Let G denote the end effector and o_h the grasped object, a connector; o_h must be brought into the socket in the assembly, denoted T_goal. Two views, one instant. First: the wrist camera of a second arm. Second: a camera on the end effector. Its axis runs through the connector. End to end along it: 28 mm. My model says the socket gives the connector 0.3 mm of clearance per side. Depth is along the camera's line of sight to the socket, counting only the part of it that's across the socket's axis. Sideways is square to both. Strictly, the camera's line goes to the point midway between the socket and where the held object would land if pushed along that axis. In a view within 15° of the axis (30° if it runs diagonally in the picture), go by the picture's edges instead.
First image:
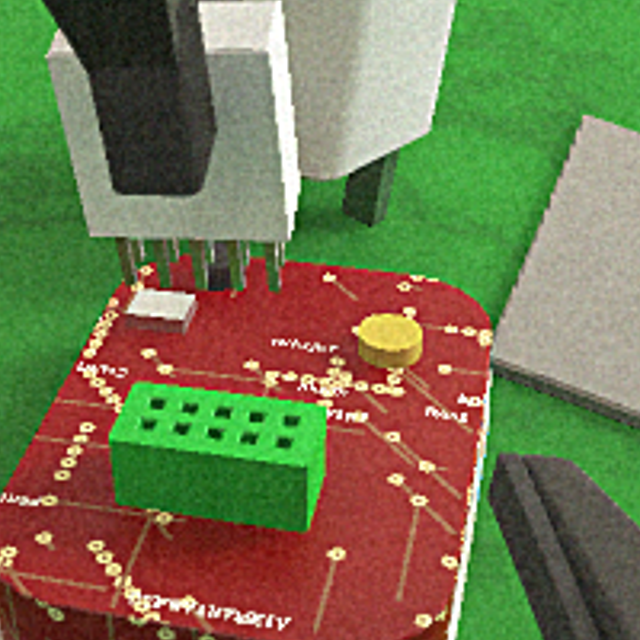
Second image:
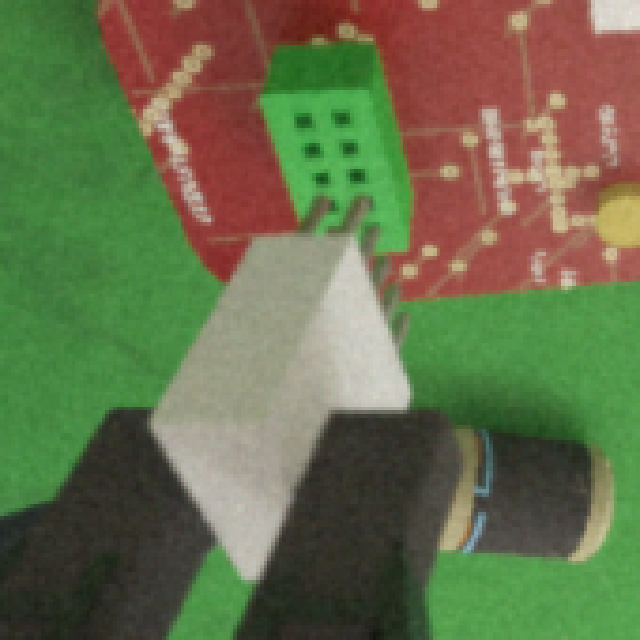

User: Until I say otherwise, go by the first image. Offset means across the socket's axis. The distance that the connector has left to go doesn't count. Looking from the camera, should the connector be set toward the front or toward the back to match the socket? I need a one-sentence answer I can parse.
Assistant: It should be set toward the front.

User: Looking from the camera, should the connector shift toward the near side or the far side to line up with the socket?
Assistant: Near side

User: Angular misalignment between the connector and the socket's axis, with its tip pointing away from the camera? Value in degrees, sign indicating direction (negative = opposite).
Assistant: +11

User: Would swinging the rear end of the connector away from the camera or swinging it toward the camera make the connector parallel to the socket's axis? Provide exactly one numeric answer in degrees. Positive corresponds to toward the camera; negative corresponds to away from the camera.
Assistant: -11

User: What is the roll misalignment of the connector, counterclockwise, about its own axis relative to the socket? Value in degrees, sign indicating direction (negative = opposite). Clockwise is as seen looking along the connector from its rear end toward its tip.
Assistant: +4

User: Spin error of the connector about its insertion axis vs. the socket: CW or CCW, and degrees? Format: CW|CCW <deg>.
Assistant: CCW 4
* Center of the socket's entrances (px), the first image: (218, 422)
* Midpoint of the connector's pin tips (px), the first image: (205, 272)
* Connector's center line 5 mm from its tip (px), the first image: (199, 234)
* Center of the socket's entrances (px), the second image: (338, 178)
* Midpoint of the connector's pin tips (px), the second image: (365, 259)
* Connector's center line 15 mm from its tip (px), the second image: (310, 379)
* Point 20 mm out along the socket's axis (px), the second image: (315, 317)
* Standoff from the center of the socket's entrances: 14.8 mm
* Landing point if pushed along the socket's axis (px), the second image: (378, 161)
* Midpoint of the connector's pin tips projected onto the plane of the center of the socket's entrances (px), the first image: (211, 395)

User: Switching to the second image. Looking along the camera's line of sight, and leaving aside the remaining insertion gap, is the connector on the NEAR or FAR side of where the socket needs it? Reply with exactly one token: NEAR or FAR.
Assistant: NEAR
